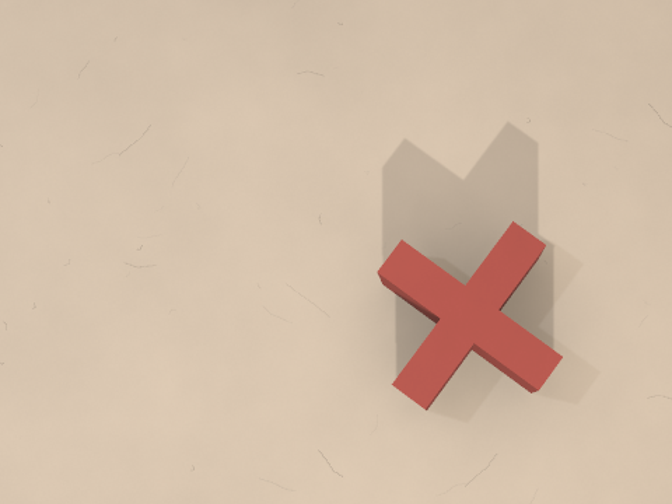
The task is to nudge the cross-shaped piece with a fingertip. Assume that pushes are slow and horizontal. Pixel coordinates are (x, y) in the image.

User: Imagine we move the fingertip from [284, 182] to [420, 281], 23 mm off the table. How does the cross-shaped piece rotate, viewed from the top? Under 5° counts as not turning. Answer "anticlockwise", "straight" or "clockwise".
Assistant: straight
